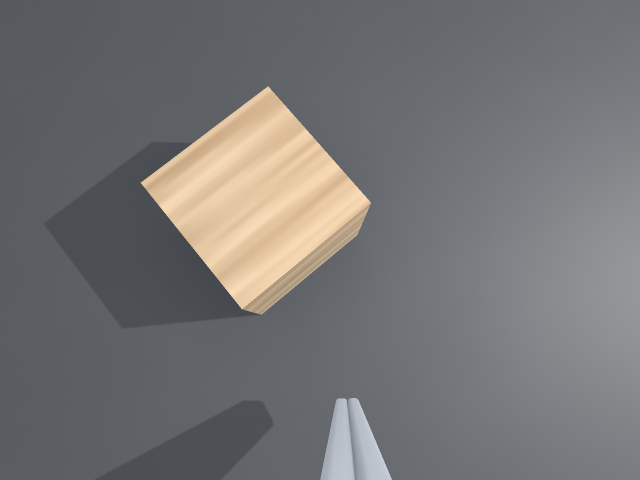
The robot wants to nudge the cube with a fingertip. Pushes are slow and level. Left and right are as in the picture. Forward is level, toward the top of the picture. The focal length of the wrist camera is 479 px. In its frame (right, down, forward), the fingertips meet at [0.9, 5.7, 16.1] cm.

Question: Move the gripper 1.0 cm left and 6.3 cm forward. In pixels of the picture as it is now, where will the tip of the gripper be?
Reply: [316, 226]

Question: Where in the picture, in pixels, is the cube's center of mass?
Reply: [264, 212]

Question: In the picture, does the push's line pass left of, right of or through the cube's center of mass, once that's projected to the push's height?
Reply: Right of it

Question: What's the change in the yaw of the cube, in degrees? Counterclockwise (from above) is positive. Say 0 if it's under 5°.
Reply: 17

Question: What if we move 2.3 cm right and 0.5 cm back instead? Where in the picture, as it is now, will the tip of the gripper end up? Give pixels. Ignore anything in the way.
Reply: [416, 427]
